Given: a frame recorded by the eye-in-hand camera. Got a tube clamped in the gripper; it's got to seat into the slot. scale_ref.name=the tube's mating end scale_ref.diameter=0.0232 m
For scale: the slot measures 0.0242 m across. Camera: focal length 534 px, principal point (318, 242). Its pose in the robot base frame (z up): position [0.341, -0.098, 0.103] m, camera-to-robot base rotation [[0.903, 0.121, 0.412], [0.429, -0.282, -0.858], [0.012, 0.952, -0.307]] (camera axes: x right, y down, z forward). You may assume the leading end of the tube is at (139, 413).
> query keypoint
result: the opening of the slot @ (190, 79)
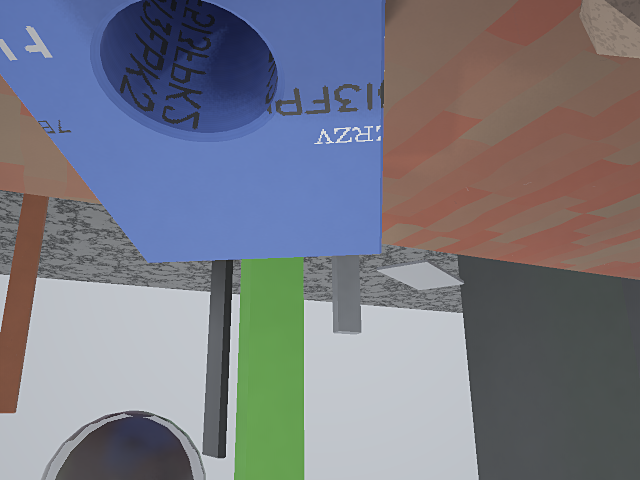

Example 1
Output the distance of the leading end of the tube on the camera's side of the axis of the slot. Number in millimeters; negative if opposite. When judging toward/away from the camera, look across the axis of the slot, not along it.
-33.3

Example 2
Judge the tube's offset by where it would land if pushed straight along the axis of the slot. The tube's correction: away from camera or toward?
Toward the camera.

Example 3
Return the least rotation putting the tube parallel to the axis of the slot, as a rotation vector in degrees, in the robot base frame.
[0, 0, 0]

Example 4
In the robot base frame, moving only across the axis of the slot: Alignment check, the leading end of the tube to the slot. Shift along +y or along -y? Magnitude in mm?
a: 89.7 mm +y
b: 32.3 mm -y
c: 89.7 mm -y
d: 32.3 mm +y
d
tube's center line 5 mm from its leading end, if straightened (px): (133, 448)
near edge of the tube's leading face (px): (139, 410)

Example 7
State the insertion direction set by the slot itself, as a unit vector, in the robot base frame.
[0.11, -0.19, -0.98]

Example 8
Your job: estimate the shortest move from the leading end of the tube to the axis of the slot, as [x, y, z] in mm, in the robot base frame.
[-4.6, 32.3, -6.7]
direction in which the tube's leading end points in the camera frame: [0.01, -0.87, 0.50]
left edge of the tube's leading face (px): (123, 412)
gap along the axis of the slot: 38.4 mm
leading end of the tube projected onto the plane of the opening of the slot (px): (175, 207)

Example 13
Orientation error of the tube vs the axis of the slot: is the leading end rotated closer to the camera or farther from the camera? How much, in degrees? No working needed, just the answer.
0°

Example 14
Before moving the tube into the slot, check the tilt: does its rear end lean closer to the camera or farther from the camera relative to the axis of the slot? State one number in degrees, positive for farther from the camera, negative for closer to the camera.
0
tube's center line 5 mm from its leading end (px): (133, 448)
